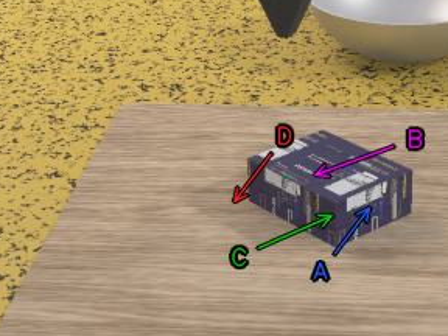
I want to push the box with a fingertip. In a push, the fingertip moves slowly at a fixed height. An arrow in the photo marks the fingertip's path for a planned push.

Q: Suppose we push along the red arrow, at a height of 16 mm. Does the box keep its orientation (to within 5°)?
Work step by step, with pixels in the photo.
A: The push goes from [271, 153] to [234, 201].
In the photo, it goes mostly down.
The center of mass is at [328, 185].
The push's line passes left of the center of mass.
Pushing down, left of the center of mass, turns it counterclockwise.
Answer: No
